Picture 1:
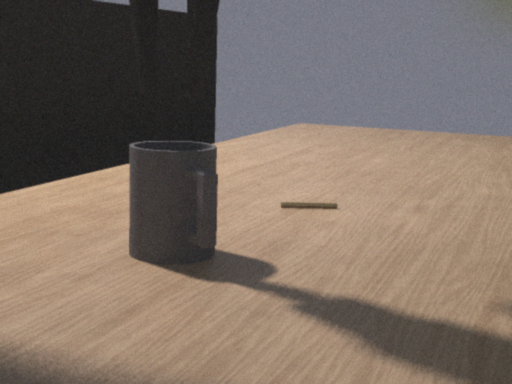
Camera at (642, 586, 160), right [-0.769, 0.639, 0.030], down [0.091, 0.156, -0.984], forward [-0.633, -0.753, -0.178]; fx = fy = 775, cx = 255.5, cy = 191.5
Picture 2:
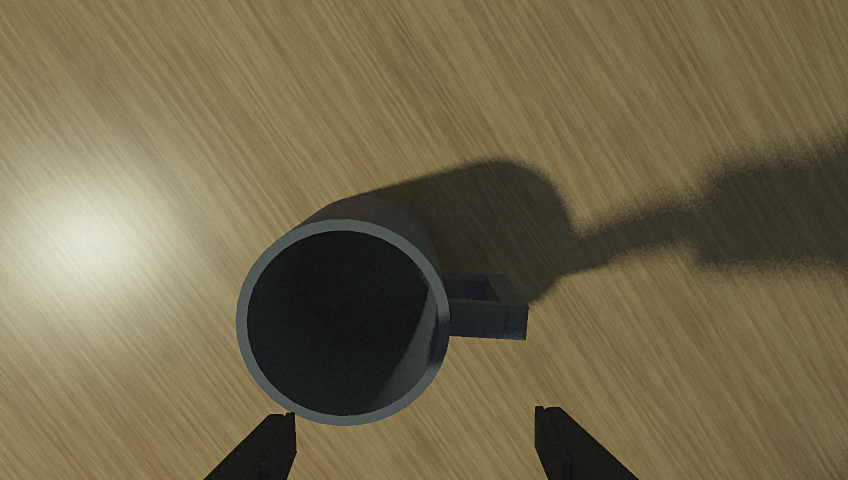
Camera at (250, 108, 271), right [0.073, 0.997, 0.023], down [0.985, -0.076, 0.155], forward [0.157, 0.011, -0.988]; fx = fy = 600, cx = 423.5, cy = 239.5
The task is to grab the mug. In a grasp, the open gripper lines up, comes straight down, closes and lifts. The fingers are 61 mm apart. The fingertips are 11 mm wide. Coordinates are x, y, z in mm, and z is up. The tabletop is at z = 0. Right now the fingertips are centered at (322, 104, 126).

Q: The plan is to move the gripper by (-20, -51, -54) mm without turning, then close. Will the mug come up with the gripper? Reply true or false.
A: true
